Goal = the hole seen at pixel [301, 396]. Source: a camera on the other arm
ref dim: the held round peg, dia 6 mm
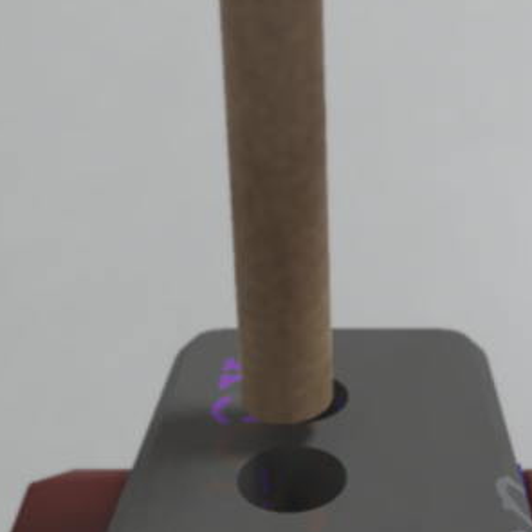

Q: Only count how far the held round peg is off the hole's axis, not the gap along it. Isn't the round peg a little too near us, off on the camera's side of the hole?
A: Yes
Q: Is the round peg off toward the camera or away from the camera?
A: toward the camera
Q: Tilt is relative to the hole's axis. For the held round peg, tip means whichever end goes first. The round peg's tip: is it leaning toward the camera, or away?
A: away
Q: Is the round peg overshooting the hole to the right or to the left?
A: left
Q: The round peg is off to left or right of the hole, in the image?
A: Left
